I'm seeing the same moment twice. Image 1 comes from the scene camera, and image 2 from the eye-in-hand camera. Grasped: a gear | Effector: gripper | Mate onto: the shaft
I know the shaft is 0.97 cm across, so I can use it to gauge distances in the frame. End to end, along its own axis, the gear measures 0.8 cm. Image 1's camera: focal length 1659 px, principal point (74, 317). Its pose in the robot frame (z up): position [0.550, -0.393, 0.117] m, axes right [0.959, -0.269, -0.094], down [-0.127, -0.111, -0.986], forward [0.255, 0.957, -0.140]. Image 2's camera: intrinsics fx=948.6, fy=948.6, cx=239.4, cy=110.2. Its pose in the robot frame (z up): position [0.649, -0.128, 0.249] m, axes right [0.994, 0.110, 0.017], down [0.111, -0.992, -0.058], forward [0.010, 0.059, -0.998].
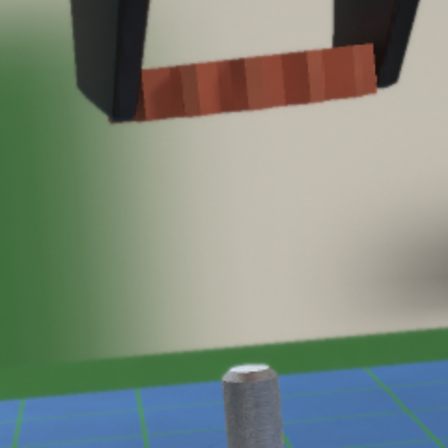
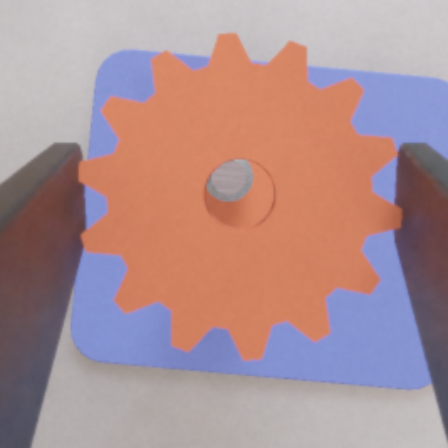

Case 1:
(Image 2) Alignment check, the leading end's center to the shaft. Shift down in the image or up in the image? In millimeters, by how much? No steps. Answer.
1.9 mm up

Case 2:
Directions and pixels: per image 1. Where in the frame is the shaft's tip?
(249, 368)

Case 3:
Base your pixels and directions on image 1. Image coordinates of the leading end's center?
(241, 108)

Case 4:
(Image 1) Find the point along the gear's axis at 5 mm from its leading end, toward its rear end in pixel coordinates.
(238, 78)

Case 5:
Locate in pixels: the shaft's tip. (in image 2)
(228, 176)

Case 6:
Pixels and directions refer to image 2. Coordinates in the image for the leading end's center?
(239, 193)

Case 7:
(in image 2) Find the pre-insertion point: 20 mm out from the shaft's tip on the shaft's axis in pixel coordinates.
(229, 178)

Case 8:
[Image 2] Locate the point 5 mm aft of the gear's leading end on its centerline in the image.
(239, 194)

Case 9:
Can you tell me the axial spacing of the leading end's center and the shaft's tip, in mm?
44.3

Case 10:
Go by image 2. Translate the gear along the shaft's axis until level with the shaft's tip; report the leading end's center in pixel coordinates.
(235, 186)

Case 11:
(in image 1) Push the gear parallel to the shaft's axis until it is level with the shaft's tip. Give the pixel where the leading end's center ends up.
(261, 368)

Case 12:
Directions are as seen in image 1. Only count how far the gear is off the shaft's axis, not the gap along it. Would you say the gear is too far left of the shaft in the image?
No

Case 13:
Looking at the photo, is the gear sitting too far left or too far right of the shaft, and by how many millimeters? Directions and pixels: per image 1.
Too far right, 2.1 mm
